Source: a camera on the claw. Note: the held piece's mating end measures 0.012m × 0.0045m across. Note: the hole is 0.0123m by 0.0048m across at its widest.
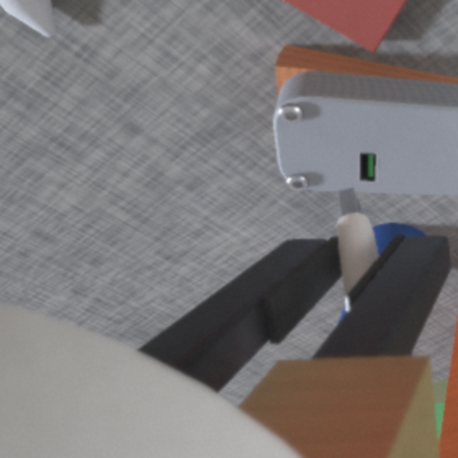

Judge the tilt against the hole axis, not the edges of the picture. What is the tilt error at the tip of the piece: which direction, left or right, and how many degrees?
Left, 9°
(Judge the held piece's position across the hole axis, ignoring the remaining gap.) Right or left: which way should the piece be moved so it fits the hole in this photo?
right
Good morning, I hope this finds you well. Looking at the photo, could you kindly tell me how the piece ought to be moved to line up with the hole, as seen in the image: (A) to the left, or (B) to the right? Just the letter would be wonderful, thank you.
B
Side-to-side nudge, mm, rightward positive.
4 mm
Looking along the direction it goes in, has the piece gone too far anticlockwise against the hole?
Yes
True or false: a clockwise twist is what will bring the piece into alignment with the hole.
True
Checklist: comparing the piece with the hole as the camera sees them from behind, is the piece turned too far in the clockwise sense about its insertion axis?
No
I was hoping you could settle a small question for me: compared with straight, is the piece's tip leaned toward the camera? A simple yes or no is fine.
No
